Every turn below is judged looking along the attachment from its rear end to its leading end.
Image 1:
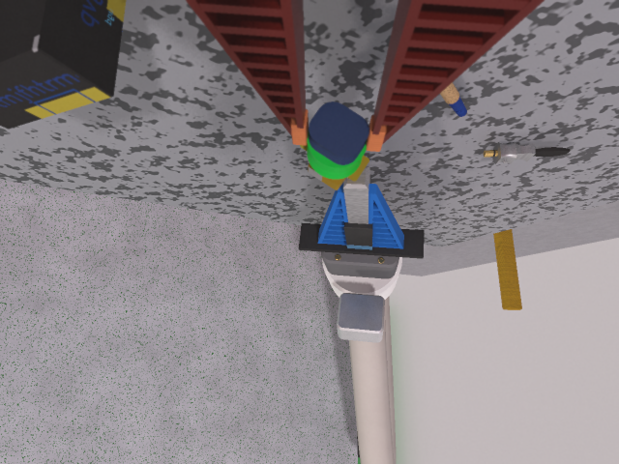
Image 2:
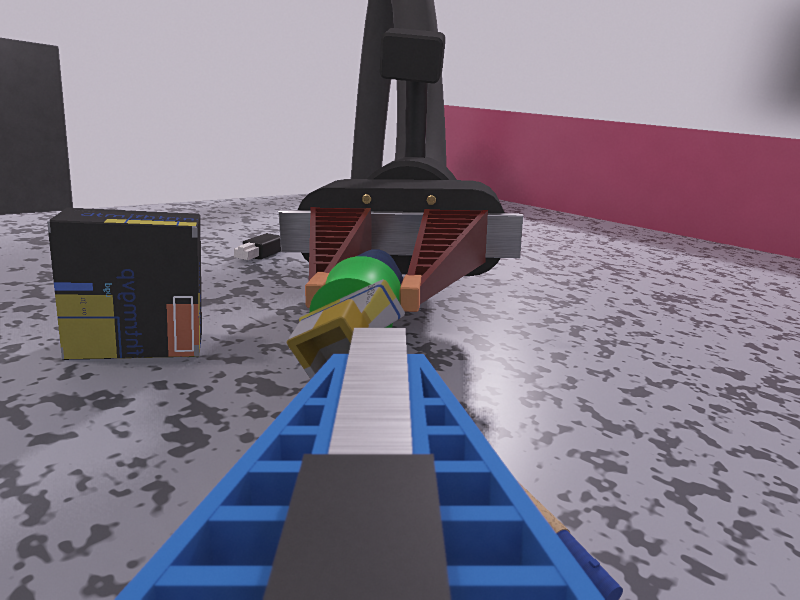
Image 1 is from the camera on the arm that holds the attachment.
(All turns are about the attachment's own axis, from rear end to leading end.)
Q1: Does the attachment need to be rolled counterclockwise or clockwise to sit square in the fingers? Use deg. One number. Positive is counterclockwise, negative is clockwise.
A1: 28
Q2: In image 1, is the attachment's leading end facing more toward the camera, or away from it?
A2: away
